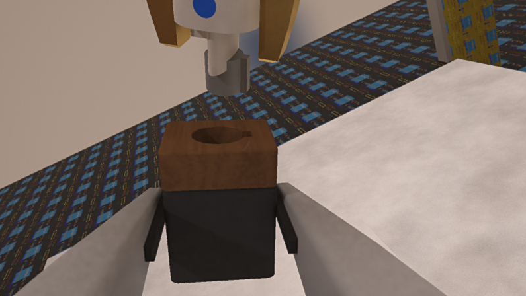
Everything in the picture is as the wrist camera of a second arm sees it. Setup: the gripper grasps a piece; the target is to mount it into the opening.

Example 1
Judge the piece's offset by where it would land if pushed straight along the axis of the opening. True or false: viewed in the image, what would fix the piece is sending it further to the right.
False

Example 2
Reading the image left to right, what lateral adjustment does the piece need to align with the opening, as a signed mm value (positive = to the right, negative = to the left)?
-2 mm

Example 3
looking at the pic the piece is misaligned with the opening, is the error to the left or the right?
to the right

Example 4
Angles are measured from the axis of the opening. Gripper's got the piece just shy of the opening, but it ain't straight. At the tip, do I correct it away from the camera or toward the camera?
Toward

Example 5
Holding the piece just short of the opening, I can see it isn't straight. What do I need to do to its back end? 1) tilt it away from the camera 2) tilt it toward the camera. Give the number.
1

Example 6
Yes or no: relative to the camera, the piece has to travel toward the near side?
Yes

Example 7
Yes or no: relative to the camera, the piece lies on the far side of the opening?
Yes

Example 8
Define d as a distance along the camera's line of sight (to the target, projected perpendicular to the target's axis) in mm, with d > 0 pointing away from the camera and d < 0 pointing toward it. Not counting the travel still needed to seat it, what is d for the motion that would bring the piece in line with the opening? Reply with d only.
-33

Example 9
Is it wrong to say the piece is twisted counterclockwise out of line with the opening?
Yes
